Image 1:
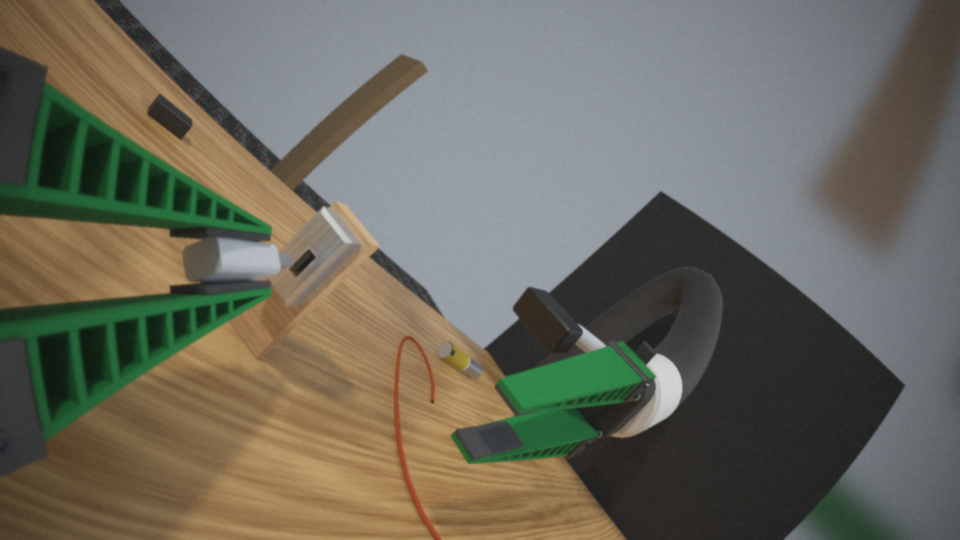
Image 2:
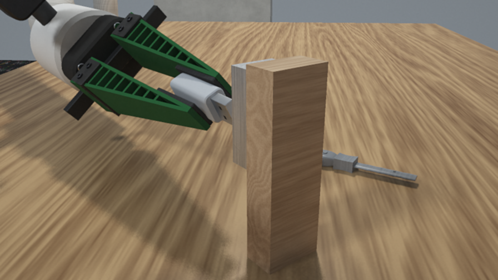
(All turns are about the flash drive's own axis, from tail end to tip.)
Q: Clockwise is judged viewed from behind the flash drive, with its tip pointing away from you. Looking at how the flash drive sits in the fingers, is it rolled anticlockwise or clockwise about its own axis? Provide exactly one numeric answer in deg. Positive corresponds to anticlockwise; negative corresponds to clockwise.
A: 15

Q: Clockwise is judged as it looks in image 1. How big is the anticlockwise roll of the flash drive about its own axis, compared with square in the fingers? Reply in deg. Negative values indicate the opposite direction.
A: 15

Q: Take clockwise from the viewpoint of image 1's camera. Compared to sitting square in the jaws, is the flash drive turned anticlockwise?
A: yes

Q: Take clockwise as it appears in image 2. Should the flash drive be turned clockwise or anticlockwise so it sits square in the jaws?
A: anticlockwise
